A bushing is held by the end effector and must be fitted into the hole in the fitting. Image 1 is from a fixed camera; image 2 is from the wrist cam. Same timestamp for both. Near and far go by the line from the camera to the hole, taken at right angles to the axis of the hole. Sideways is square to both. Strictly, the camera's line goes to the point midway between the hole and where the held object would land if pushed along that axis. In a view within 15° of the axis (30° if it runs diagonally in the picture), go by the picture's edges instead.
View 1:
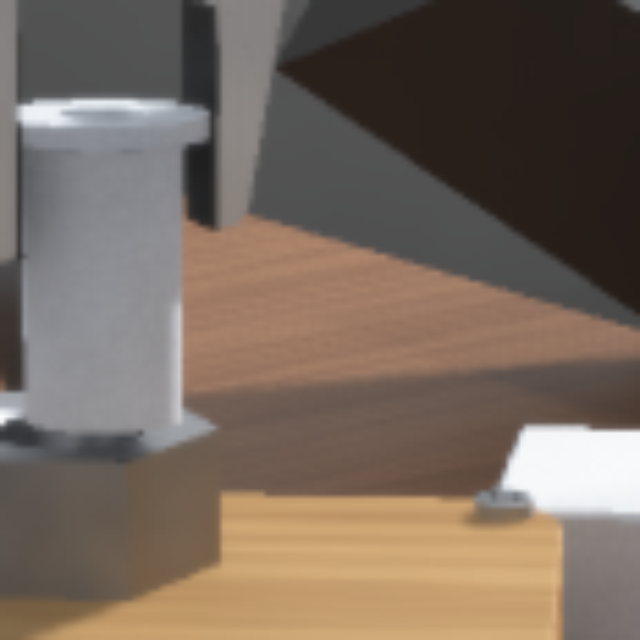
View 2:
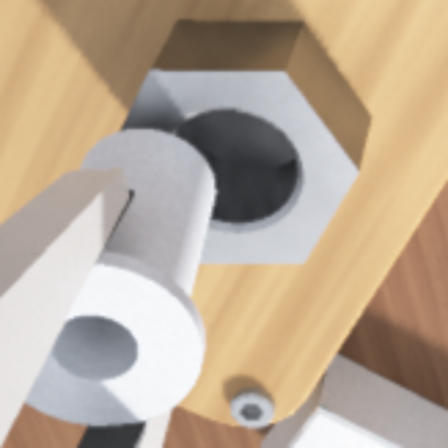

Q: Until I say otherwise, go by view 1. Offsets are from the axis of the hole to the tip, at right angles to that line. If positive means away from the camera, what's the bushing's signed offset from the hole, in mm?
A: -7.3 mm

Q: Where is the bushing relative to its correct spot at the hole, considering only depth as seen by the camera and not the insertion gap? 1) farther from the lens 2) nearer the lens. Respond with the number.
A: 2

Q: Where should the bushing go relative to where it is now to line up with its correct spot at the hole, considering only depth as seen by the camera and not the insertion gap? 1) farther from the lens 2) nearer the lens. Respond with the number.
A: 1

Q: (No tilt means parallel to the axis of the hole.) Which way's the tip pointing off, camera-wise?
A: Toward the camera.

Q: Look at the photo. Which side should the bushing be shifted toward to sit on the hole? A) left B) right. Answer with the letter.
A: A
